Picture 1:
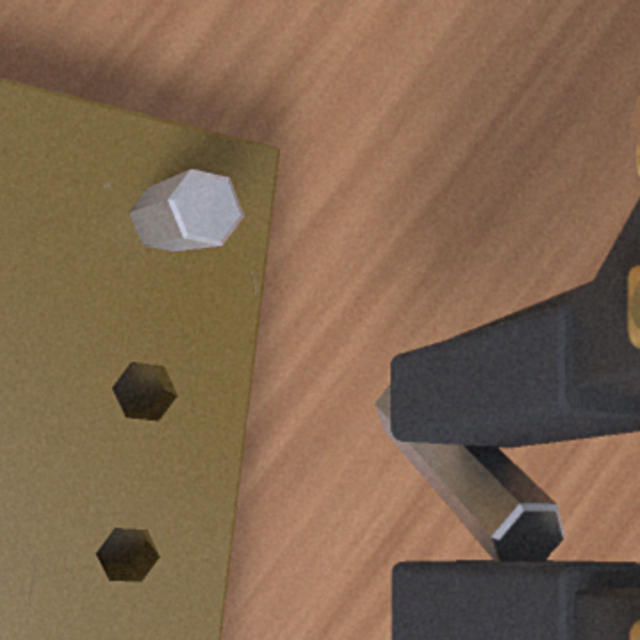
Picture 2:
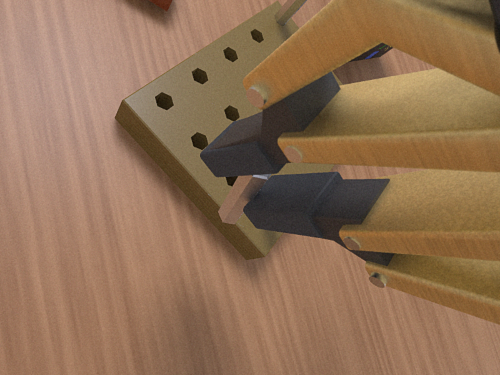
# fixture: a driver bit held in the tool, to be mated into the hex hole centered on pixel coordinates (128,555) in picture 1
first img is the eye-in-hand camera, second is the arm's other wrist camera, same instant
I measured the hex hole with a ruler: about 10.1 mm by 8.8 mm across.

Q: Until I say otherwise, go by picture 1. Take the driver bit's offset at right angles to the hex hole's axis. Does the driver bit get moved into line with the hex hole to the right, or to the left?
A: left
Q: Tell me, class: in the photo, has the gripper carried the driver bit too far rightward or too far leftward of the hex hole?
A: It has carried it too far rightward.
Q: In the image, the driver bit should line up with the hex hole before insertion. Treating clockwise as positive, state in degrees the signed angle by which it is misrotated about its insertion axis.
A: -3°
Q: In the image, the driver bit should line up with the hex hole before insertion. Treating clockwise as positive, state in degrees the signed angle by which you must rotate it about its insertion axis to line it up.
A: +3°
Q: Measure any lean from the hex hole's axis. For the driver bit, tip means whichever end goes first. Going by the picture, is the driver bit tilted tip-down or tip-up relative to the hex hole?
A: tip-up
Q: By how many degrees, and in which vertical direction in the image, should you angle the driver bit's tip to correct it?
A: 16° down
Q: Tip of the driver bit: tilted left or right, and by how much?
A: Right by 2°
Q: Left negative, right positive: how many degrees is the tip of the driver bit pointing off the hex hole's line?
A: 2°
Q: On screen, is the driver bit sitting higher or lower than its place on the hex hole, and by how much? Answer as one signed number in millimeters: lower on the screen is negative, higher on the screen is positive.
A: +25 mm
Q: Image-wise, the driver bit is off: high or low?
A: High
